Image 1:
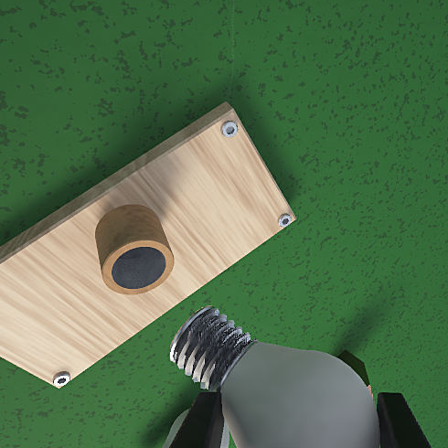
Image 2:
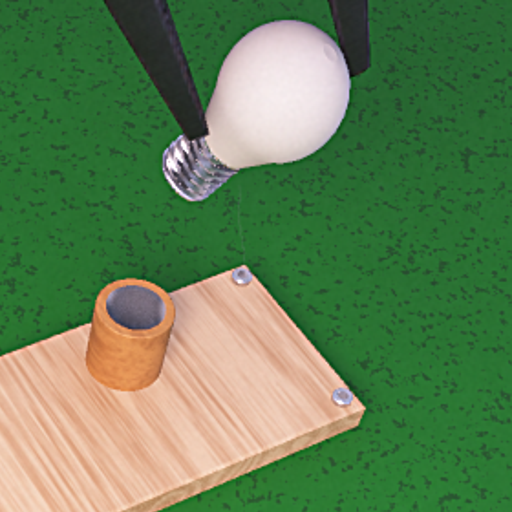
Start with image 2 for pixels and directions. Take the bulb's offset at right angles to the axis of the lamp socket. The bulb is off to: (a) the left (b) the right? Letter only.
b

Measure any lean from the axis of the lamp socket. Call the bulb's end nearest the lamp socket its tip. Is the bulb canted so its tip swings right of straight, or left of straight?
Left

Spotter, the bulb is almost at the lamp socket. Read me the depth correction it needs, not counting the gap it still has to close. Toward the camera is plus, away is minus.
+10 mm

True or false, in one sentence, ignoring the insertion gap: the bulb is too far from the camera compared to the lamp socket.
True, it is too far from the camera.

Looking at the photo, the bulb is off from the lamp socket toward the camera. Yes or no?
No

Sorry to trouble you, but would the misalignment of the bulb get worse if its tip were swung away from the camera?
Yes

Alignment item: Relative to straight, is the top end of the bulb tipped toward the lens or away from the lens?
The top end is tipped 3° toward the lens.
